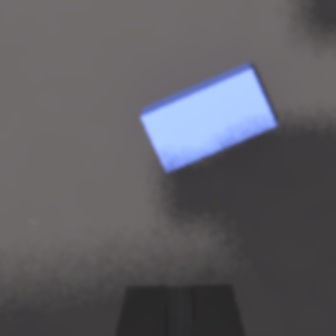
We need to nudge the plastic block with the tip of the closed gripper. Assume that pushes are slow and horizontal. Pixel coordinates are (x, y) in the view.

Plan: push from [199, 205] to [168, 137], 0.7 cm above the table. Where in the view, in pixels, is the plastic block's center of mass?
[208, 116]

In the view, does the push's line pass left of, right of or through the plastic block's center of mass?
Left of it

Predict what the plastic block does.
It slides, and turns clockwise by about 35° (seen from above).
